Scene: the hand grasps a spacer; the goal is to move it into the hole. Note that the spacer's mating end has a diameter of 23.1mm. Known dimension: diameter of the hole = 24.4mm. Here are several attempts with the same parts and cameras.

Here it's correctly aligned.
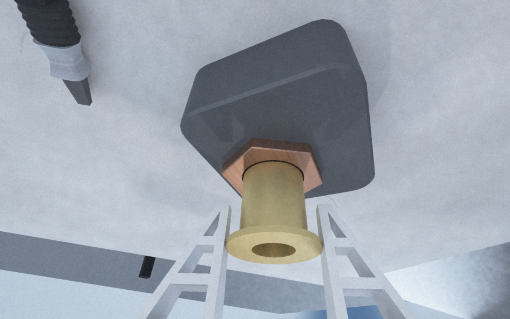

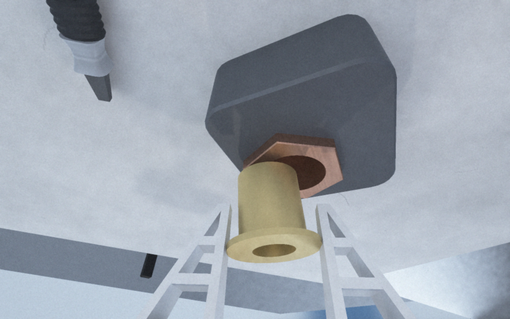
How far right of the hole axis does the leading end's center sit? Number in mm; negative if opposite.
-10.6
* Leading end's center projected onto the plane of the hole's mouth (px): (267, 175)

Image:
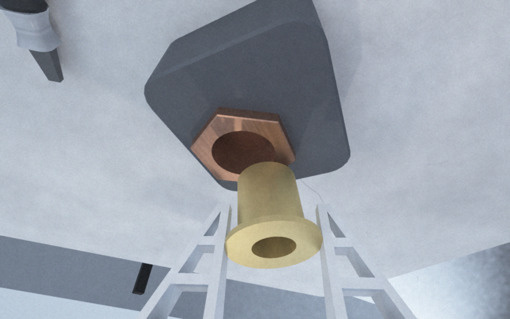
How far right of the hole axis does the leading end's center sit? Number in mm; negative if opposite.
9.3
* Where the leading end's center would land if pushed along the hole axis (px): (266, 173)

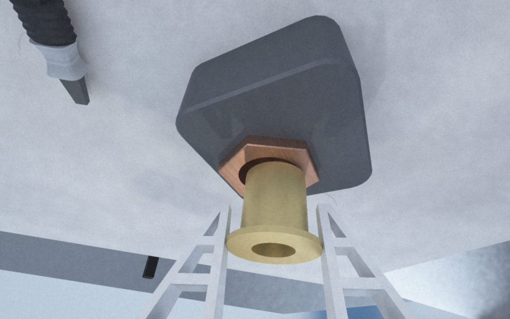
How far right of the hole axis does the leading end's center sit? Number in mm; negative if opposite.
2.4
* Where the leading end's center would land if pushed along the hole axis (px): (275, 177)

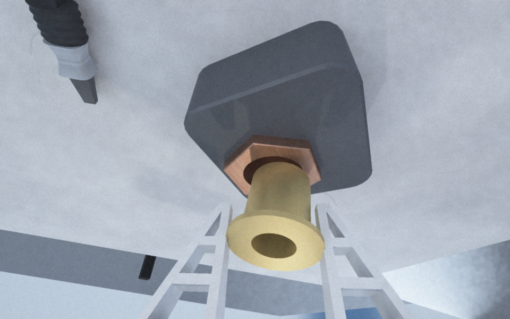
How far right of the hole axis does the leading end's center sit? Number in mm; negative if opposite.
3.1
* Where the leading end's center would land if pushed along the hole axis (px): (280, 176)

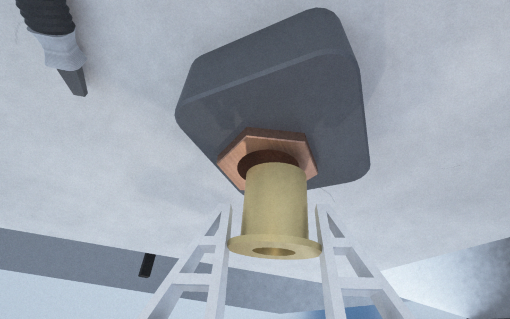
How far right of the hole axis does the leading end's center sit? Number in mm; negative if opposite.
3.1
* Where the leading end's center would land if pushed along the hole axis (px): (275, 170)
